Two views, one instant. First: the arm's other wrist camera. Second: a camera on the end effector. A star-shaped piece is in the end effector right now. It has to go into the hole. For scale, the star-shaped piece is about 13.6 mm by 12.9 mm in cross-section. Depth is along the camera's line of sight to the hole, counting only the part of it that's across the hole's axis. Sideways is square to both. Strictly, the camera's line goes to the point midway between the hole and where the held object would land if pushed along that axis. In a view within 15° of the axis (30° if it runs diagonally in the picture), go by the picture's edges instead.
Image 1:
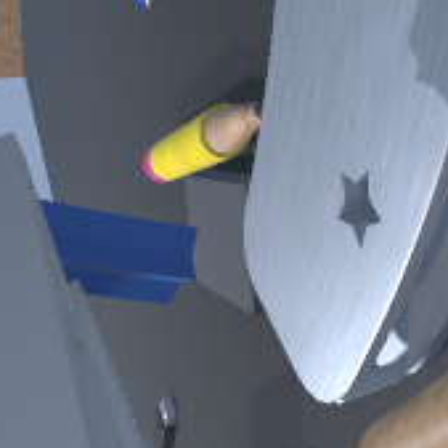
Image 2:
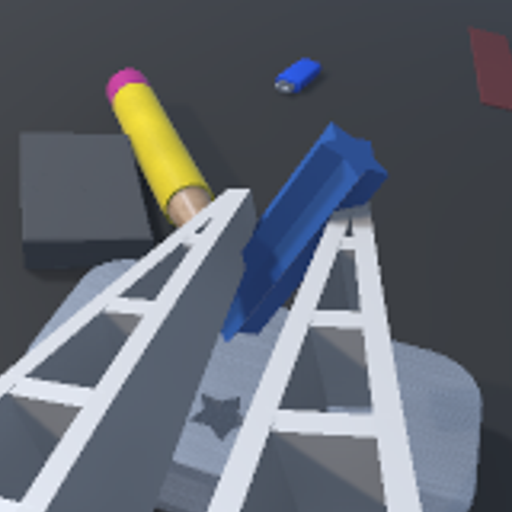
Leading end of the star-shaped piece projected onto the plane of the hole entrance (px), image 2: (214, 423)
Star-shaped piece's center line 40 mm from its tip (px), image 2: (330, 183)
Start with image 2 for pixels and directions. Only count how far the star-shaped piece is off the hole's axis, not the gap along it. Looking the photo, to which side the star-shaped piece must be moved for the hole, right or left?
Right
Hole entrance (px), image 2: (221, 415)
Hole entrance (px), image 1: (357, 206)
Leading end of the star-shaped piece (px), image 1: (178, 261)
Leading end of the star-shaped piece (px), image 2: (227, 316)
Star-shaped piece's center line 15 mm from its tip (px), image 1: (93, 248)
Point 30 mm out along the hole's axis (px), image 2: (232, 325)
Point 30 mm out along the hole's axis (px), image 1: (203, 241)
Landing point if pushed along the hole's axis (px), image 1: (364, 219)
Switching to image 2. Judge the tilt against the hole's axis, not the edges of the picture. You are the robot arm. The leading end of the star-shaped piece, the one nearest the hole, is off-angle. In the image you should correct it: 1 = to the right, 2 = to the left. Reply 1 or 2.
1
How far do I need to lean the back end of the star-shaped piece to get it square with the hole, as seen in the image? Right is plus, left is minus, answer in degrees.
-21°
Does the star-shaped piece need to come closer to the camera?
No.
